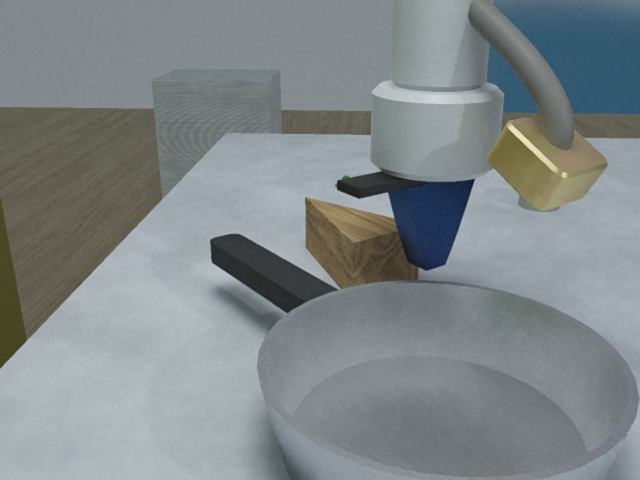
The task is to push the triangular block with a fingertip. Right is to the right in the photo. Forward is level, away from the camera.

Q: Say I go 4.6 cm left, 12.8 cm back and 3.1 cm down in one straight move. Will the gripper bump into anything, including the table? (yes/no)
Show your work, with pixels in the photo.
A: Path of the gripper's tip: (426, 265) to (361, 447)
Height above the table: 3.1 cm to 0.0 cm
After 3.4 cm, a finger hits the pan at (405, 281).
Answer: yes
